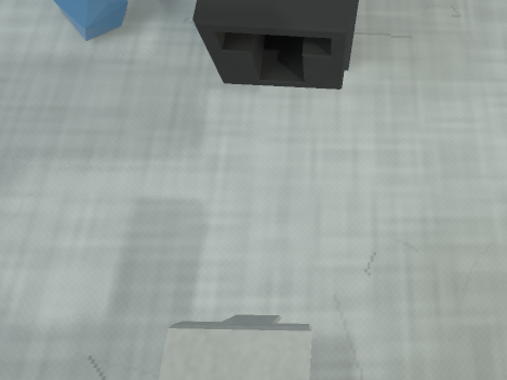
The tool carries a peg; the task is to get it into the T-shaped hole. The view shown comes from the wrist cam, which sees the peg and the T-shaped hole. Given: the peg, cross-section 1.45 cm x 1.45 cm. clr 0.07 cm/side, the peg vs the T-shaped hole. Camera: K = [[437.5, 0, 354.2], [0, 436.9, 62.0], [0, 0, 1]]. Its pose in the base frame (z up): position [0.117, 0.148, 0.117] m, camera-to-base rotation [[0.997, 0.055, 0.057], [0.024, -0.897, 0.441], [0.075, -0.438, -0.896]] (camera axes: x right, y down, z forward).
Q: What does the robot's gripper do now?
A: It's lined up and straight, so slide it straight in.

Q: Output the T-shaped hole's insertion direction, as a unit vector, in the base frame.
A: [0.00, 1.00, 0.00]

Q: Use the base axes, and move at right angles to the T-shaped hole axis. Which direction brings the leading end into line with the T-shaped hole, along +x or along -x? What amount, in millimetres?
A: -x, 0.3 mm

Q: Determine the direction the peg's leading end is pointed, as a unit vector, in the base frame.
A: [0.00, 1.00, 0.00]
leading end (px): [250, 319]
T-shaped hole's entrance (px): [277, 61]
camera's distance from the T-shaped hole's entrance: 6.8 cm
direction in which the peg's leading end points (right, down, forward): [0.02, -0.90, 0.44]
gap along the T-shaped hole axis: 34.0 mm
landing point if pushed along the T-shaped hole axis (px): [279, 60]
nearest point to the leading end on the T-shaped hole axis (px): [248, 319]
